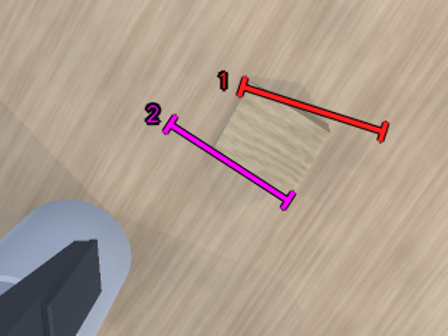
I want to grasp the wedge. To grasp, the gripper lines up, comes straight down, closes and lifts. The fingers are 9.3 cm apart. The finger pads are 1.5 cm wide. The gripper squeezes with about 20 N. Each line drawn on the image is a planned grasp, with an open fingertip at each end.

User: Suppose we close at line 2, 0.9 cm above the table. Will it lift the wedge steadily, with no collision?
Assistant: No
